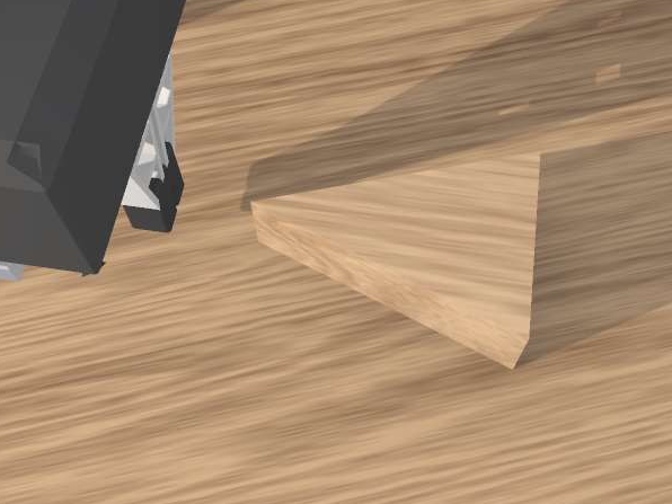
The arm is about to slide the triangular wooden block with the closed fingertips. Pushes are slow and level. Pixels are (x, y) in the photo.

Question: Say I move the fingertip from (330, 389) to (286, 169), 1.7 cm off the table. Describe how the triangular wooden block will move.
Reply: It slides, and turns clockwise by about 30° (seen from above).
